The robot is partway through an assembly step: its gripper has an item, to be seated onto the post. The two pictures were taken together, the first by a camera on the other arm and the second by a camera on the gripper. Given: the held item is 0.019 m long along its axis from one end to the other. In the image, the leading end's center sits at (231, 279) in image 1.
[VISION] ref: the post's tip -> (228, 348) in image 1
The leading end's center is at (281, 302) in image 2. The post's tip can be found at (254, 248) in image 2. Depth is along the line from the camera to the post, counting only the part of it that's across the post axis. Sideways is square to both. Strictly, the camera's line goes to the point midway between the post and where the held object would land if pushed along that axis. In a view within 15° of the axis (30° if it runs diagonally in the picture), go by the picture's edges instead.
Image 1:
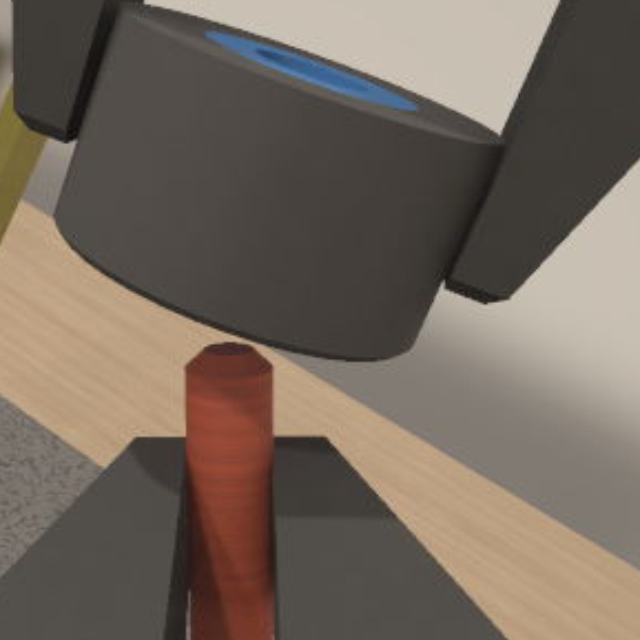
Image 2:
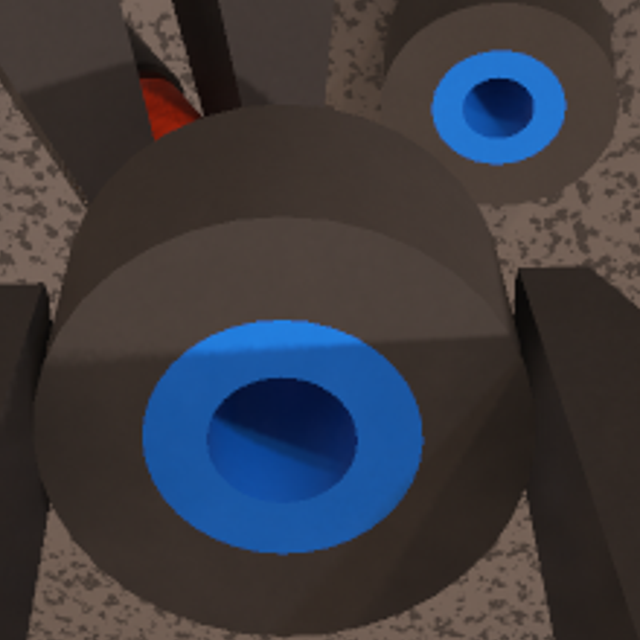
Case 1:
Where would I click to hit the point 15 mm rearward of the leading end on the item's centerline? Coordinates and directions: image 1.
(293, 118)

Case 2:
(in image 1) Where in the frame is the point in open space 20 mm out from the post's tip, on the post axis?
(226, 120)

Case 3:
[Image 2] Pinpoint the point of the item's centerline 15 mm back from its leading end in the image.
(281, 407)

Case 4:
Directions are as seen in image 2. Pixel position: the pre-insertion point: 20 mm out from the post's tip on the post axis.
(354, 369)

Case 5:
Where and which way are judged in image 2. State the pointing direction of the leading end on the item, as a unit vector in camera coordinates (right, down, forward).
[0.06, -0.47, 0.88]

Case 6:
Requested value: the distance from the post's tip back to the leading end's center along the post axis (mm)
5.9 mm

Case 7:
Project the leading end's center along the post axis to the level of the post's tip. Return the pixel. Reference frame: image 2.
(255, 269)

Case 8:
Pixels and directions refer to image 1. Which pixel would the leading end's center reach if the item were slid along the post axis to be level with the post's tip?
(232, 343)

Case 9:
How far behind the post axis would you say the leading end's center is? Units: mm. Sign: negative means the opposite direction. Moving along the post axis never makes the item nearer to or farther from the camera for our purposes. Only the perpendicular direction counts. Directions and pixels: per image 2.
1.6

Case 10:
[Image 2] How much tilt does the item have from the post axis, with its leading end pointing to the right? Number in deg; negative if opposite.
17.8

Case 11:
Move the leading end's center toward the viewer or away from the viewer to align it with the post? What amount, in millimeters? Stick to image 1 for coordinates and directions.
Toward, 1.8 mm

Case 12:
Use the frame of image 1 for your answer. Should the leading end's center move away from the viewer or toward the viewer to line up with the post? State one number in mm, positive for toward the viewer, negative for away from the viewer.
1.8
